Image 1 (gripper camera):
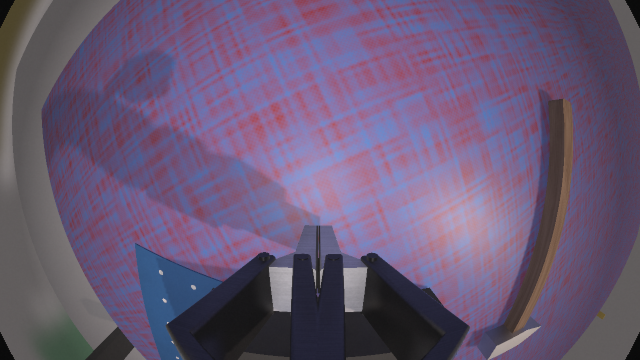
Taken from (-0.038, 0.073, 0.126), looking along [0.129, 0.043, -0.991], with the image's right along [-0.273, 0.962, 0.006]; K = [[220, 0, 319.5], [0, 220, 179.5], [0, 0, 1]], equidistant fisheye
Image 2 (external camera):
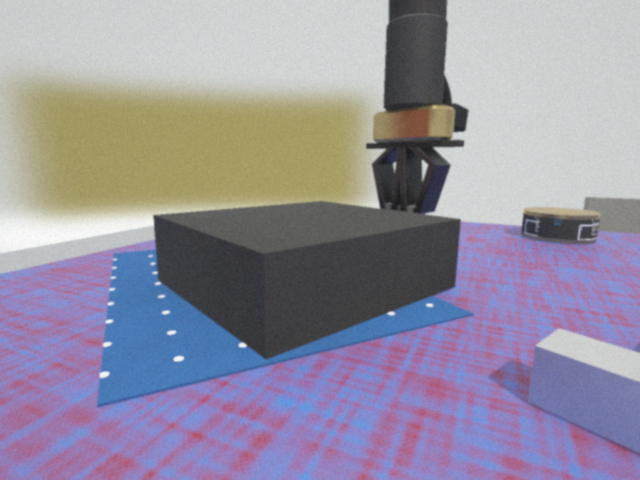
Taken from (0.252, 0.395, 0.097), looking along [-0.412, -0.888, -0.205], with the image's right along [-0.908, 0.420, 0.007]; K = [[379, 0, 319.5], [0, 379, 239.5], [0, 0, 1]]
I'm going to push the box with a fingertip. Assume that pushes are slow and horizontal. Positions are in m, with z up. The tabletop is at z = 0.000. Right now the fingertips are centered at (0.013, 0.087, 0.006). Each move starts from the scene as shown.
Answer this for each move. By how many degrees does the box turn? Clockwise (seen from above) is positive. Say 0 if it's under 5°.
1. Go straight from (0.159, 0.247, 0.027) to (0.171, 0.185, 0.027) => 9
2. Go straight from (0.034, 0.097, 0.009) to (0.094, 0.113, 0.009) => 0
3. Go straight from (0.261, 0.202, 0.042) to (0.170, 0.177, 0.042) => -12
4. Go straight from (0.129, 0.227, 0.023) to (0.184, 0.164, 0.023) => 25
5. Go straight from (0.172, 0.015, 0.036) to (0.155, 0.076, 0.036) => 0
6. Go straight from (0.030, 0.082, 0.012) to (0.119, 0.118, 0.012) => 0
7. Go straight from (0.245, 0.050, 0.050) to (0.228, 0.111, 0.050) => -17
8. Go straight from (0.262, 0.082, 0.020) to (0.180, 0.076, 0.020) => 18
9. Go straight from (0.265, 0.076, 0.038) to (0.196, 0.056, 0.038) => 21
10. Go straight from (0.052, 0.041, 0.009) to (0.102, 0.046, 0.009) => -13
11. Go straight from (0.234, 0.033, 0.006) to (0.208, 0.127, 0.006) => -30
